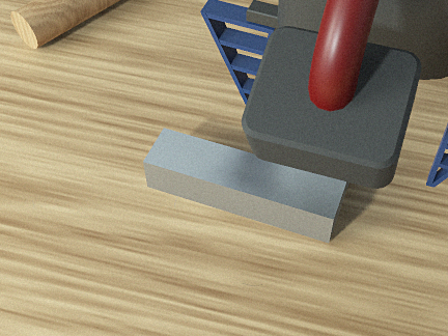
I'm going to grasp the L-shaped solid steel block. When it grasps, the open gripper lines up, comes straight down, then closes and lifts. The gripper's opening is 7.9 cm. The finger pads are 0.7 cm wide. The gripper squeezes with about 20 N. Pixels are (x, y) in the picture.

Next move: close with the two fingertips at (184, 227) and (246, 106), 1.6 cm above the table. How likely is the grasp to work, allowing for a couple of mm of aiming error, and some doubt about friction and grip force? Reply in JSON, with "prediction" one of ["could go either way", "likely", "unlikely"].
{"prediction": "likely"}
